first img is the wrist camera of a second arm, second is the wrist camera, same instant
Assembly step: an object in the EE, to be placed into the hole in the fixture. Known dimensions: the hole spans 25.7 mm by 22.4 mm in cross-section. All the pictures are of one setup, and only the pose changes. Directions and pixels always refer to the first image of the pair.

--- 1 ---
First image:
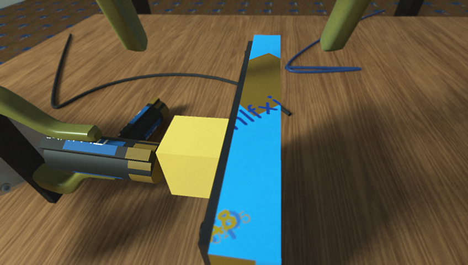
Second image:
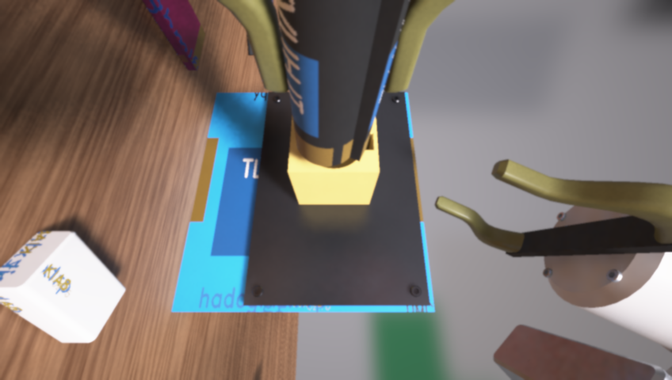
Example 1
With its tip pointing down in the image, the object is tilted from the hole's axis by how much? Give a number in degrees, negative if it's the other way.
2
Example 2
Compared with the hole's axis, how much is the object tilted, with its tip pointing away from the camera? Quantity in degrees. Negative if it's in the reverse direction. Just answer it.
3
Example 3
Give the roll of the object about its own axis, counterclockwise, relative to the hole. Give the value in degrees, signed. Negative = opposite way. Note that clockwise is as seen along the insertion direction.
-25
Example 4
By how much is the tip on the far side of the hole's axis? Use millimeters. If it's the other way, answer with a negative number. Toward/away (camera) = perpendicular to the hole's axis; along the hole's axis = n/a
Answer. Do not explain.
-0.4
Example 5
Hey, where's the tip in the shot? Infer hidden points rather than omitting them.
(159, 163)
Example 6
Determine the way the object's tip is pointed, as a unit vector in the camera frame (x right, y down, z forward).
[0.99, 0.11, -0.09]

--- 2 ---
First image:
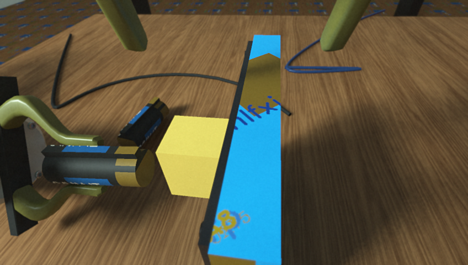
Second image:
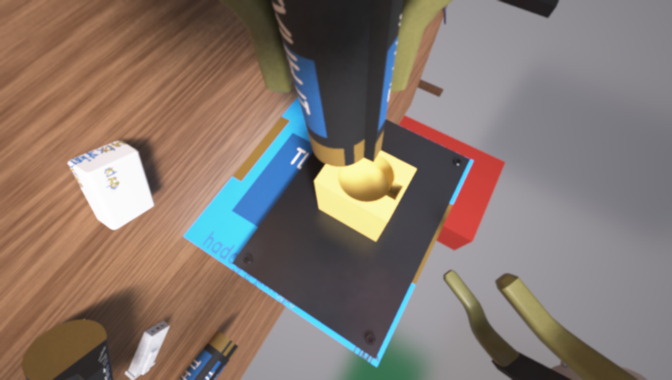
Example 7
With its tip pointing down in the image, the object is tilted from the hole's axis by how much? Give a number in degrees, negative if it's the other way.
-3
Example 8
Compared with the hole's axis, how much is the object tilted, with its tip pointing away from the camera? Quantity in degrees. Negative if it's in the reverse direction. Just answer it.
-2
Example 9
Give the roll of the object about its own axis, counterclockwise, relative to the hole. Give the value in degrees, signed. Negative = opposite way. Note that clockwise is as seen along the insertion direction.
2
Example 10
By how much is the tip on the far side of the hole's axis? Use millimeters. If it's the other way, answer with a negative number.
7.8
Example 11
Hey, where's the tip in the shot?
(145, 167)
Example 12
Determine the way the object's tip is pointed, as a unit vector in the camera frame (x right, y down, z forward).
[0.99, 0.01, -0.15]

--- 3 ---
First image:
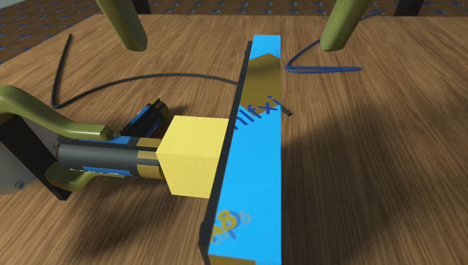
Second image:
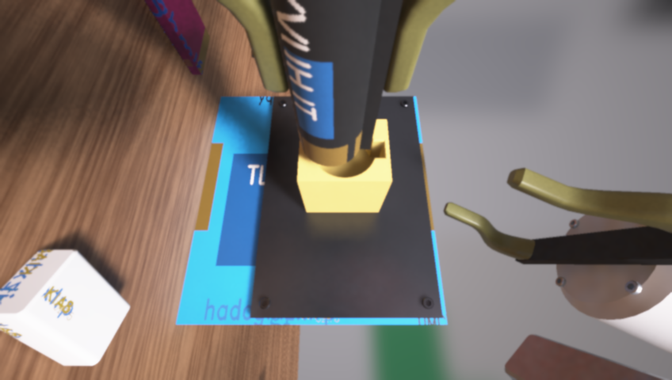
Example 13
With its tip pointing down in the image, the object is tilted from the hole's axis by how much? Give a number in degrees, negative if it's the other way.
0
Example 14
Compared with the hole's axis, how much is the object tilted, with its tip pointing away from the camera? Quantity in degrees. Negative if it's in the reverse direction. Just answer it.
0
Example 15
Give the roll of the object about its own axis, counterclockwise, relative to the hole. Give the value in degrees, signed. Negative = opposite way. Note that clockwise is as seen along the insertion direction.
-5
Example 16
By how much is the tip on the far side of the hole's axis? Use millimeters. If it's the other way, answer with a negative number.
4.1
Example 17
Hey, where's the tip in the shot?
(167, 159)
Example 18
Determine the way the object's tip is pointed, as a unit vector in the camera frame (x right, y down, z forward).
[0.99, 0.07, -0.13]

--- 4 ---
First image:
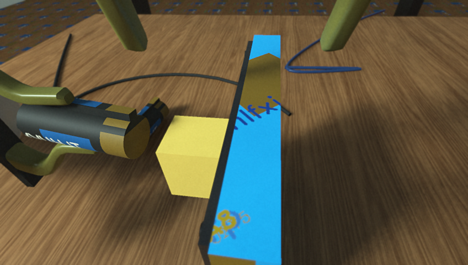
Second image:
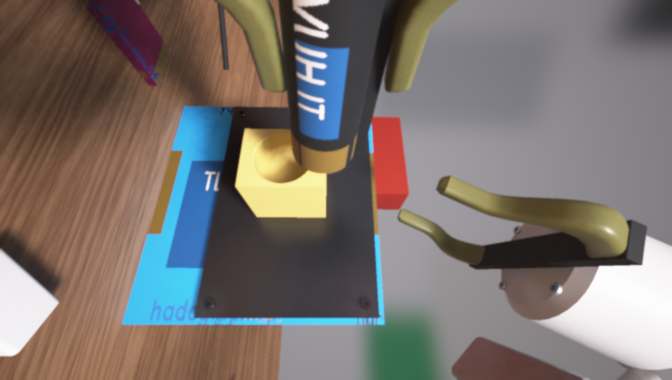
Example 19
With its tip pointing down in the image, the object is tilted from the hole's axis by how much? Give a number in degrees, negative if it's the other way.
6
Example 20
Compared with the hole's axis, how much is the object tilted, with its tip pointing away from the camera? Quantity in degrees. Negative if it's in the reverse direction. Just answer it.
-1
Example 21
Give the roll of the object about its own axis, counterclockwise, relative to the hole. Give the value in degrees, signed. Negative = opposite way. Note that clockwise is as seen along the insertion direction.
9
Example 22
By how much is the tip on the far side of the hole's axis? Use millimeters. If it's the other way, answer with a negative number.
-14.6
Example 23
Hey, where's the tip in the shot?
(137, 137)
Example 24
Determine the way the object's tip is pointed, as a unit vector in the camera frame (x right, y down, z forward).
[0.97, 0.18, -0.16]

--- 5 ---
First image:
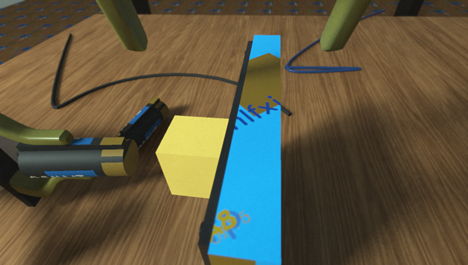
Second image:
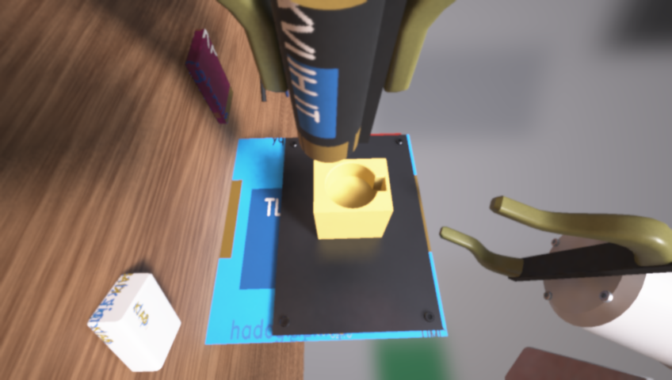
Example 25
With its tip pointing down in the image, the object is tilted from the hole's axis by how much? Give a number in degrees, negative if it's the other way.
-6
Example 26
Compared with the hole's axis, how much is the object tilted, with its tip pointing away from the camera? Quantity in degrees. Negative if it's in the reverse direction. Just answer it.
7
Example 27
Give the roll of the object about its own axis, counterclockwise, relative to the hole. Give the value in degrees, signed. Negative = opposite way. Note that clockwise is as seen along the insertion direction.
-2
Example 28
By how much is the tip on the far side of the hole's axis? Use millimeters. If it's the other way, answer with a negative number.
9.4
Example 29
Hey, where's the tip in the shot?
(131, 157)
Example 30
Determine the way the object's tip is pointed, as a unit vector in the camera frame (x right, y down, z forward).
[1.00, -0.02, 0.00]

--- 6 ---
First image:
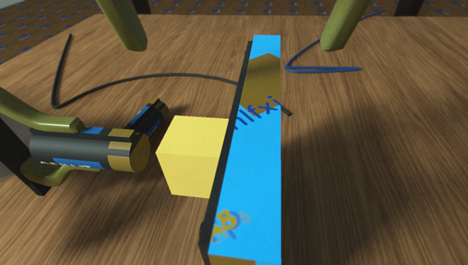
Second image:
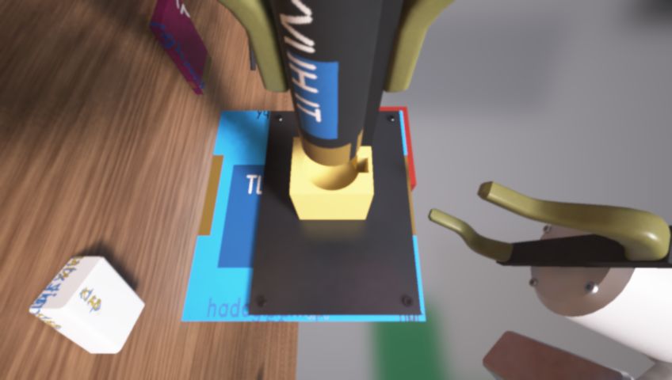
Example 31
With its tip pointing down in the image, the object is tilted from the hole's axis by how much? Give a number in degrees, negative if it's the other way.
0
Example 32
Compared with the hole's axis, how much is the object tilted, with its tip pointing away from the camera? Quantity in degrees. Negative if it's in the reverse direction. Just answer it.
0
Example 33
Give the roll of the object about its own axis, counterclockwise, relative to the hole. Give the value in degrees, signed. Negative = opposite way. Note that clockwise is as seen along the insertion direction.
0
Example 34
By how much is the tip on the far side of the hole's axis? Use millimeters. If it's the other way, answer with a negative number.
0.0
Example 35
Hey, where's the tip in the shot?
(140, 152)
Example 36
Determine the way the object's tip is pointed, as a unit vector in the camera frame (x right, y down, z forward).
[0.99, 0.07, -0.13]
